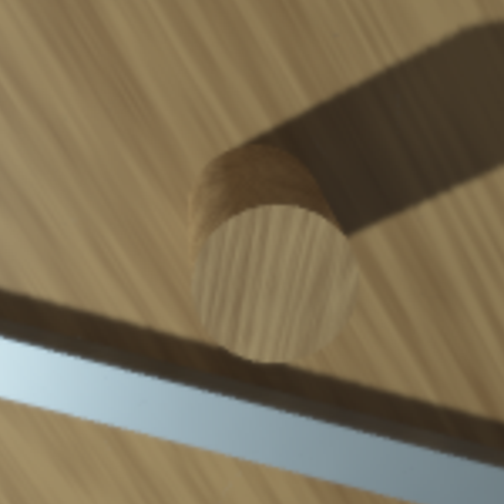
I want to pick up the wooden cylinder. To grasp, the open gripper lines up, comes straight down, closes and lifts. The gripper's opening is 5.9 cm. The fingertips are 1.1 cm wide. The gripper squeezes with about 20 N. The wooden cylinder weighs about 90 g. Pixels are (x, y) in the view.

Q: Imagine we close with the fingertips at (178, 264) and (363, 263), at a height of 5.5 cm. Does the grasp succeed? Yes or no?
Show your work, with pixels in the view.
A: Way in: clear.
The fingers overlap it by 2.4 cm from their tips.
Width at the pads: 4.8 cm
Once gripped, the pads press on it head-on.
Weight: about 90 g
Center of mass: (263, 243), 0.2 cm horizontally from the middle of where it's gripped
The pads can hold that.
Answer: Yes
